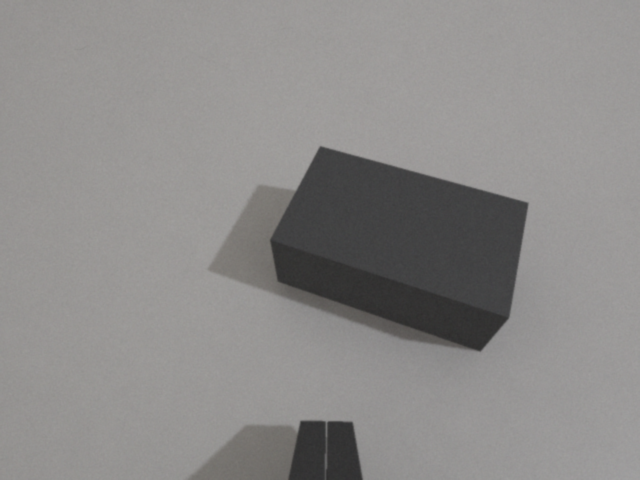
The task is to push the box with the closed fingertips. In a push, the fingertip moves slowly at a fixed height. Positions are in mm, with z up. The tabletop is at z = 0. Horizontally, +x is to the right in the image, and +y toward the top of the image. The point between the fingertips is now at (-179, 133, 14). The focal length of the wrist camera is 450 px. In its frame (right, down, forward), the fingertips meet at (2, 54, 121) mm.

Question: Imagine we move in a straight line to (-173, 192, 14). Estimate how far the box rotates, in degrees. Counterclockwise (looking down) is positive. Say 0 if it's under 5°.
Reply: -19
